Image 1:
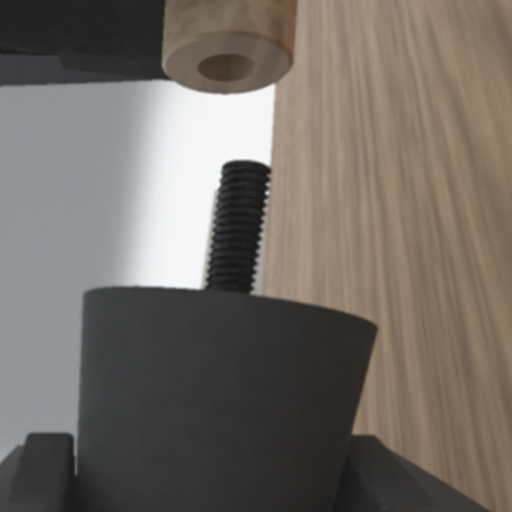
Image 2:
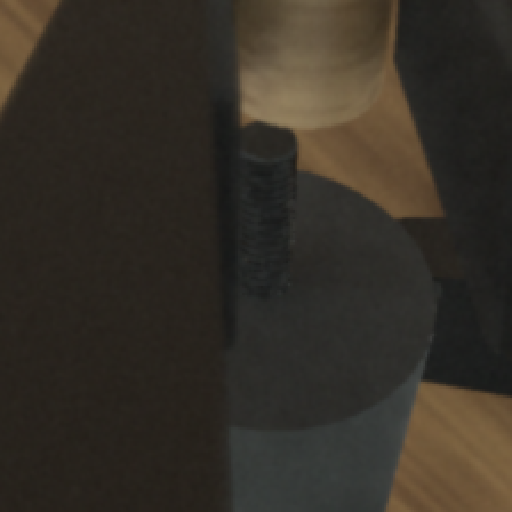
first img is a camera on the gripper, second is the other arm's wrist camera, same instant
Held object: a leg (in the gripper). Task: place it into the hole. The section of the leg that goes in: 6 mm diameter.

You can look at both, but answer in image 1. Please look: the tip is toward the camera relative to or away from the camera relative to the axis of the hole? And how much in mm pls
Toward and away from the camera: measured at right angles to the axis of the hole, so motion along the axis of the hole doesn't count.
1.8 mm away

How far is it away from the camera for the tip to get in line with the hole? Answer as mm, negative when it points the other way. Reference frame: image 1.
-1.8

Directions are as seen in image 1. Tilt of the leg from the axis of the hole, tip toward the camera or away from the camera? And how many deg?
1 degree away

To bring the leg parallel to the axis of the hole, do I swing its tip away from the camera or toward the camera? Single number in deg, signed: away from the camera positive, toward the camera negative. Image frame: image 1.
-1

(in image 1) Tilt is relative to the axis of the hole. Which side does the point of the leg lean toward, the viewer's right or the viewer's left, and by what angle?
The viewer's right, 4°

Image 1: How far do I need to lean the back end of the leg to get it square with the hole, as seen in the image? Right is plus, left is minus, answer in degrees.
4°

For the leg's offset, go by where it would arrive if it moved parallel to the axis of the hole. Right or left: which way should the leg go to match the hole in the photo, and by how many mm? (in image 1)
Left, 3.0 mm

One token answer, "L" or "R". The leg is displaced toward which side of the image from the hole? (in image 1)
R
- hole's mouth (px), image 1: (226, 68)
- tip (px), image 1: (246, 167)
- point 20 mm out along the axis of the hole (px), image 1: (214, 247)
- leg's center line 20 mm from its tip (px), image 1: (221, 340)
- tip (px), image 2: (266, 138)
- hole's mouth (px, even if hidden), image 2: (295, 72)
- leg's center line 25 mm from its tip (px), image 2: (258, 337)
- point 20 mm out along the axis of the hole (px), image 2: (282, 239)
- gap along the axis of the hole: 10.4 mm
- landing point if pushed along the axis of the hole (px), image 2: (272, 49)
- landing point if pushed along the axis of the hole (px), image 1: (252, 75)
